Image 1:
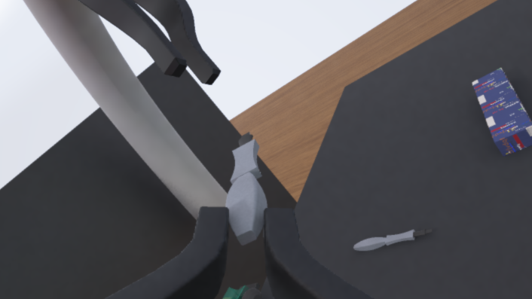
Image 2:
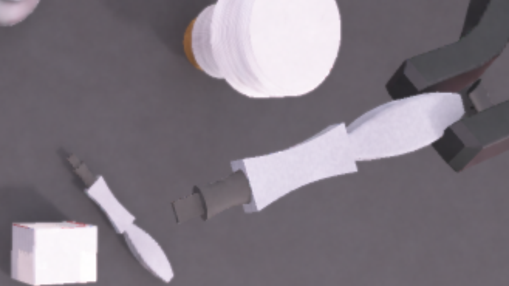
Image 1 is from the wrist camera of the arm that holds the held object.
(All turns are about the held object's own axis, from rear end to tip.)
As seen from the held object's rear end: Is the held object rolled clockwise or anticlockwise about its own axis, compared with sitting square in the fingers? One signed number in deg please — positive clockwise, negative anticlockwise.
-30.3

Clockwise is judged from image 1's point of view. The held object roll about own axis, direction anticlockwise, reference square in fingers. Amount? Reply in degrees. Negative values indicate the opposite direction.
30.3
